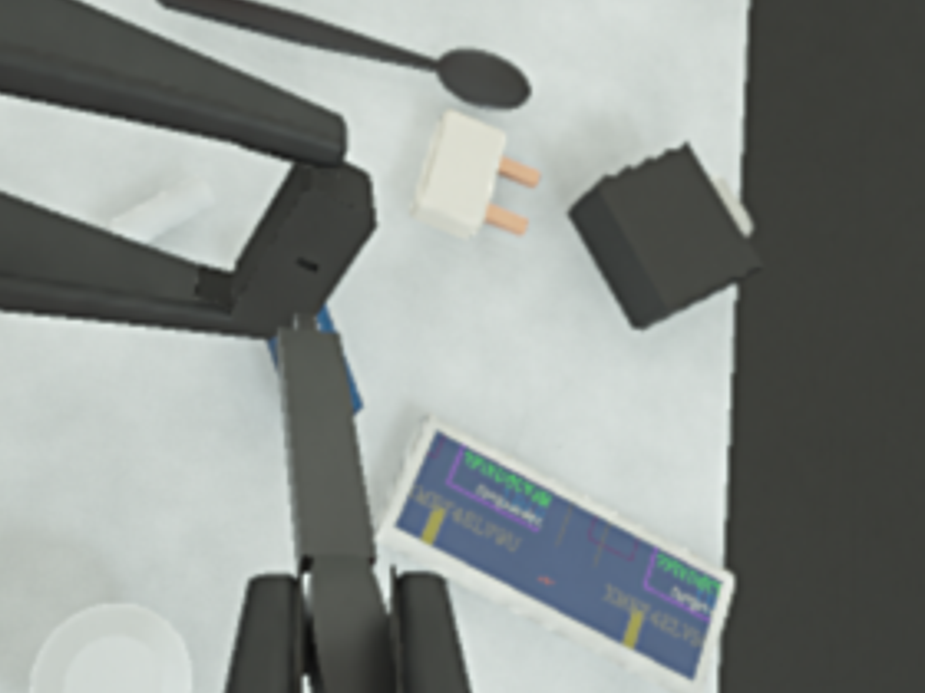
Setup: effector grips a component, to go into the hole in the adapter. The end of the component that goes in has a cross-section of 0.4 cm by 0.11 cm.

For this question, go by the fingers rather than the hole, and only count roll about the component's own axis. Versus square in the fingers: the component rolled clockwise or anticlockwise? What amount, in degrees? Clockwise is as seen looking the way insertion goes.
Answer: Unclear from this view: somewhere between 32° clockwise and 9° anticlockwise. I'd look again from closer, or from another side.
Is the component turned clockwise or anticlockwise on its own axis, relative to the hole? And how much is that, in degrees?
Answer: Unclear from this view: somewhere between 5° clockwise and 36° anticlockwise. I'd look again from closer, or from another side.
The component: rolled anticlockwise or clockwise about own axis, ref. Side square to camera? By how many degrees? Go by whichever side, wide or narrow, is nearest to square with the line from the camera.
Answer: Hard to tell from this view: probably between 25° clockwise and 17° anticlockwise. I'd look again from closer, or from another side.
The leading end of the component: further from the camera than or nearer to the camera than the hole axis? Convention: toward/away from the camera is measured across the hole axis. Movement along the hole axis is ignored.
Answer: further
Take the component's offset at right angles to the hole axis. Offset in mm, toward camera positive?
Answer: -1 mm
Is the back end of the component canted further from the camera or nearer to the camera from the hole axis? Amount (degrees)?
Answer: further, 2°
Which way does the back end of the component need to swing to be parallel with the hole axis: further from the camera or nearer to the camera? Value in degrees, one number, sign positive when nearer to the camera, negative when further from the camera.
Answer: +2
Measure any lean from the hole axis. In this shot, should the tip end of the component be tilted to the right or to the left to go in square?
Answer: It should be tilted to the right.
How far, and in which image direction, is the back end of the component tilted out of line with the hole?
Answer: 4° to the right
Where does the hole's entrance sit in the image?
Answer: [307, 265]
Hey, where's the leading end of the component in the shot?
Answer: [305, 317]
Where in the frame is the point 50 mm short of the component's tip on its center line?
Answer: [336, 561]
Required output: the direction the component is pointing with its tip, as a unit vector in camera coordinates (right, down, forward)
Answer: [-0.12, -0.67, 0.74]
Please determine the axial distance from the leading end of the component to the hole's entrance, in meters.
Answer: 0.014 m
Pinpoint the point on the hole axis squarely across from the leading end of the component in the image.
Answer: [308, 311]
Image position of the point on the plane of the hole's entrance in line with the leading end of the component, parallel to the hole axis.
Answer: [304, 270]
